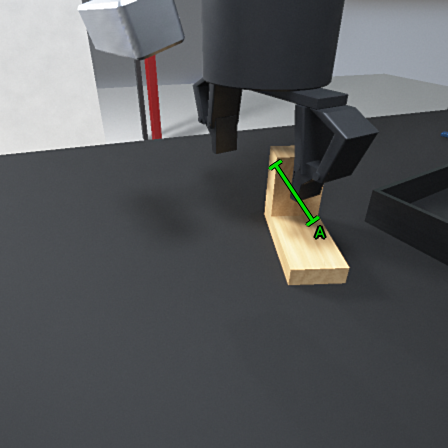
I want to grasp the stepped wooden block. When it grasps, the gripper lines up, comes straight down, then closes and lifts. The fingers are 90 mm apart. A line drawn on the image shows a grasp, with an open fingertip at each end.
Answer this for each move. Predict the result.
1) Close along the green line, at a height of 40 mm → It's held firmly, and lifts cleanly.
